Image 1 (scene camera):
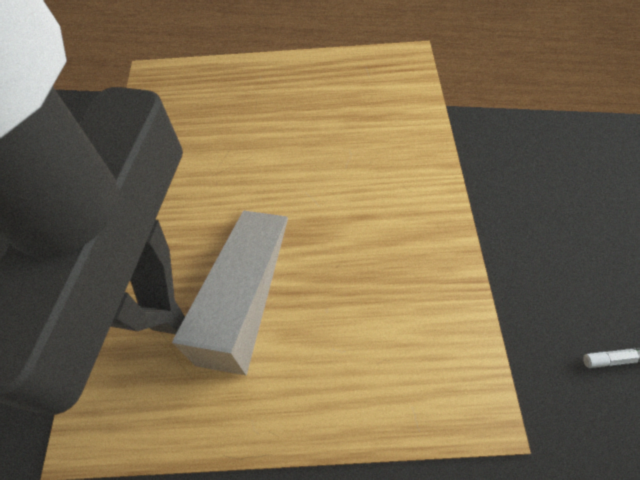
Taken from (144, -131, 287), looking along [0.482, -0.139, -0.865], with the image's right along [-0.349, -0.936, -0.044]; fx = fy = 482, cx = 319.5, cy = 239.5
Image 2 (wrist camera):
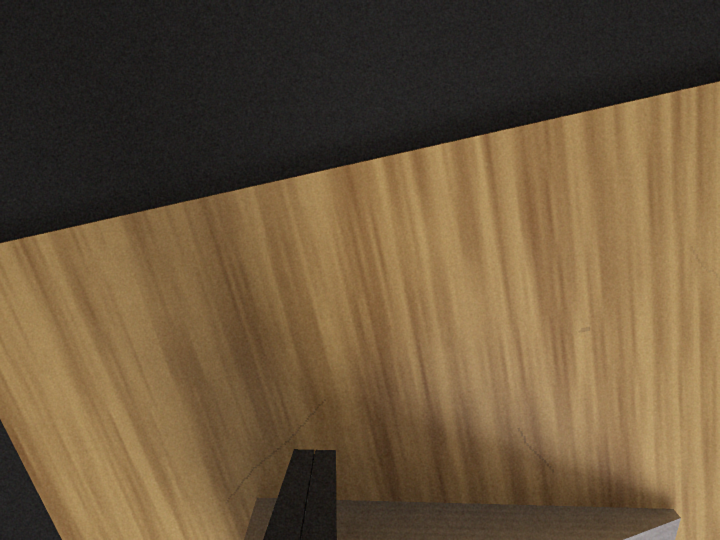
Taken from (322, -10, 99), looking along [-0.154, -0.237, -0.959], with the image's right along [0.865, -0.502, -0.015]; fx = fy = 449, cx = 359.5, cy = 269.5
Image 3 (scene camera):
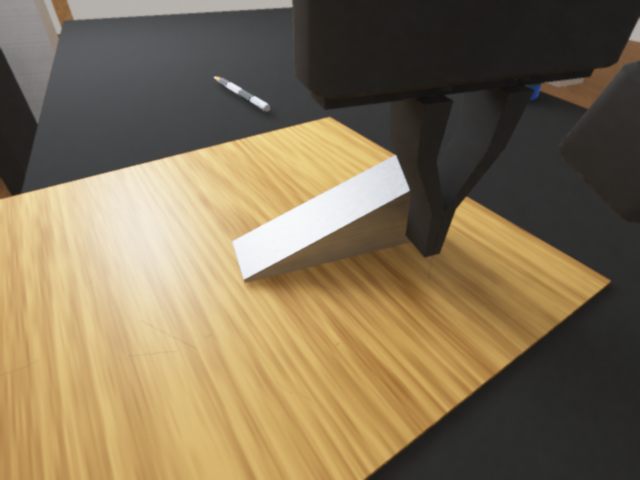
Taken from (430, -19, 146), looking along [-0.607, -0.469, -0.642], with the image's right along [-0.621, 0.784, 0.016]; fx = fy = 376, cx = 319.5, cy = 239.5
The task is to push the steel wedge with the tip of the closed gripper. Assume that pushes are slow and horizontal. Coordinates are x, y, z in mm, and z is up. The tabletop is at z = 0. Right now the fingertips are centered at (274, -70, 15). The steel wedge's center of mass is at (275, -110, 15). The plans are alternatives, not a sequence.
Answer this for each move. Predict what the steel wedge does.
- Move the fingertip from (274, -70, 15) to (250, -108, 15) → It slides, and turns counterclockwise by about 35° (seen from above).
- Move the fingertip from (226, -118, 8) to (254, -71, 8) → It slides, and turns clockwise by about 45° (seen from above).
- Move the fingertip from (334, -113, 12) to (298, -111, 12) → It slides, and turns clockwise by about 20° (seen from above).
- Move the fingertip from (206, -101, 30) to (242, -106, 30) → It slides along with almost no turn.
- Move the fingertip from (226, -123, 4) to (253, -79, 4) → It slides, and turns clockwise by about 40° (seen from above).
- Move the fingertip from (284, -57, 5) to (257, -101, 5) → It slides, and turns counterclockwise by about 25° (seen from above).
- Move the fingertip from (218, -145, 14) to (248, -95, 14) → It slides, and turns clockwise by about 20° (seen from above).
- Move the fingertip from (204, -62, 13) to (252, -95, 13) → It slides along with almost no turn.
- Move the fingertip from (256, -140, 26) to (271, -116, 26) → It slides along with almost no turn.
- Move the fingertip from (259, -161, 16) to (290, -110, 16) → It slides, and turns counterclockwise by about 40° (seen from above).
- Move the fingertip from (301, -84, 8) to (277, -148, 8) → It slides, and turns clockwise by about 55° (seen from above).
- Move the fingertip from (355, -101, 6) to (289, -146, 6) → It slides, and turns clockwise by about 45° (seen from above).
